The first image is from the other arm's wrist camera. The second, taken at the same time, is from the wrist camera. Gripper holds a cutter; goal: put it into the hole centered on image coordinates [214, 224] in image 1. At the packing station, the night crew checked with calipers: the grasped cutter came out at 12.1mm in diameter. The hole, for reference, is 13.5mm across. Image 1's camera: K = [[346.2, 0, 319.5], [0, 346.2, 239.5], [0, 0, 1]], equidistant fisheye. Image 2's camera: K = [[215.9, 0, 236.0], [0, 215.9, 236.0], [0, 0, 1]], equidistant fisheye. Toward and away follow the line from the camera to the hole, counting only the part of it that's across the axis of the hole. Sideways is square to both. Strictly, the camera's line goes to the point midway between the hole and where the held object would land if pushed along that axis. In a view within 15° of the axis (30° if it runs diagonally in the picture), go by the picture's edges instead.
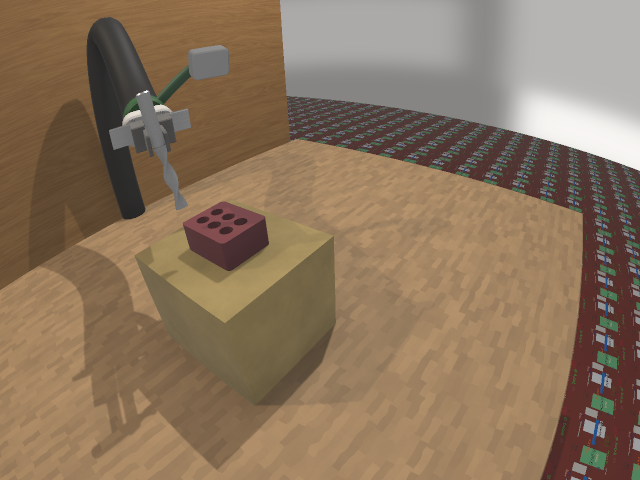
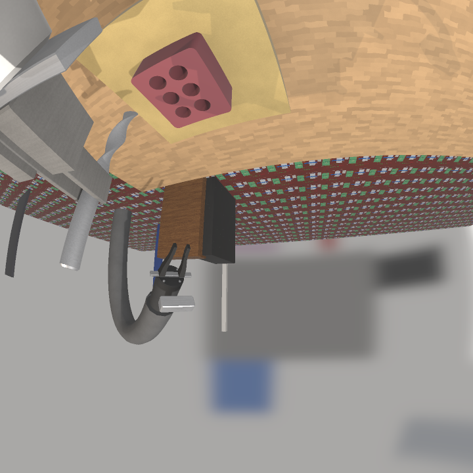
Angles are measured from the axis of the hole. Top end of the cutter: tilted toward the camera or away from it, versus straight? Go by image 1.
Away

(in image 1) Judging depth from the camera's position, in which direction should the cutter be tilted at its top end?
Toward the camera's position

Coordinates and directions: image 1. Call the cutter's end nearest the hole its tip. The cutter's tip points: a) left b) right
b

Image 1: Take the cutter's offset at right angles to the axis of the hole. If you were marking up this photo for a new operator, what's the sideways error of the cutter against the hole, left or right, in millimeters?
Left, 25.3 mm

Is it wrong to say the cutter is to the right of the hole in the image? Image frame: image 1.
Yes

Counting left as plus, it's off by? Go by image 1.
25.3 mm
